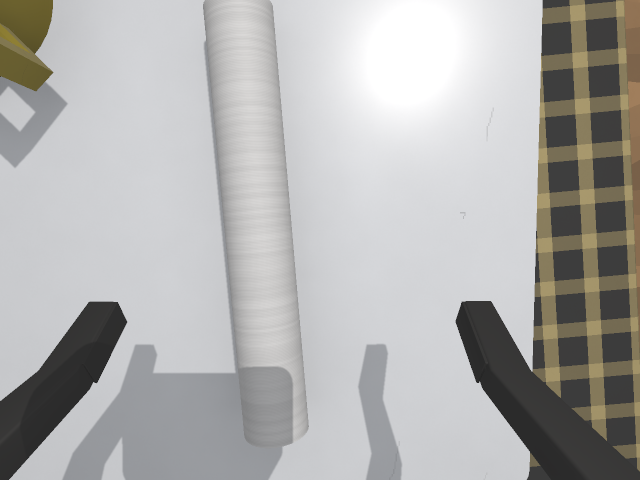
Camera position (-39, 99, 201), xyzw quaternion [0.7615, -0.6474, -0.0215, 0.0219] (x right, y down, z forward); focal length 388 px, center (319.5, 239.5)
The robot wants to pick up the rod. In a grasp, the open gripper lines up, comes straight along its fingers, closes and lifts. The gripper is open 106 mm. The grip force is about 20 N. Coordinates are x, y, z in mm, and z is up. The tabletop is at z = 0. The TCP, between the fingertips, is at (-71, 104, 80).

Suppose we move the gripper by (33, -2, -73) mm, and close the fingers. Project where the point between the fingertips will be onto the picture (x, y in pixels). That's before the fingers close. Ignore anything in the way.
(315, 211)

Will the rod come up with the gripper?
Yes.

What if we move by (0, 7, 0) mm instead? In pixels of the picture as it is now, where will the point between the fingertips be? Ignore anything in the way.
(268, 308)

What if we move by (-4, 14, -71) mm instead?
(273, 280)

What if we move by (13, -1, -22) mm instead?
(303, 264)

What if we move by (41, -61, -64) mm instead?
(441, 214)
